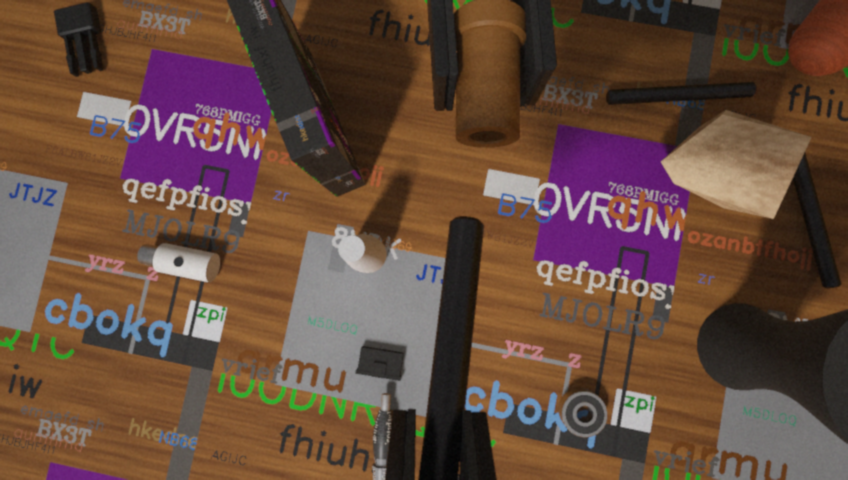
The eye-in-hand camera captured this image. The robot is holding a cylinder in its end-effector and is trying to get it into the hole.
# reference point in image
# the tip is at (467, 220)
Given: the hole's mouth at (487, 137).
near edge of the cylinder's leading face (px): (467, 216)
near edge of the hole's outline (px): (487, 131)
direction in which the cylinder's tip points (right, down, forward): [0.13, -0.96, 0.24]
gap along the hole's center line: 0.0197 m
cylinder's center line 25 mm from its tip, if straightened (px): (466, 327)
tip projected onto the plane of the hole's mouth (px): (468, 139)
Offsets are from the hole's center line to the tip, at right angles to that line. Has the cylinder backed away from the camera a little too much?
Yes
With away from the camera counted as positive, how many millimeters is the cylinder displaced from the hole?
1.4 mm
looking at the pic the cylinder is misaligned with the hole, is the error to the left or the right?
to the left
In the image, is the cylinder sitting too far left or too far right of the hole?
Left
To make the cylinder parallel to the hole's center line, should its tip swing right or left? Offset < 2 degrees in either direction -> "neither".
left
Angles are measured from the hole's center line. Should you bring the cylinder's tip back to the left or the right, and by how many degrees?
The left, 5°
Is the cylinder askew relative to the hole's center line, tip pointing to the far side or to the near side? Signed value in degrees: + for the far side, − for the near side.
7
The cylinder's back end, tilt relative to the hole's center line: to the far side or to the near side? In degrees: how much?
7 degrees to the near side
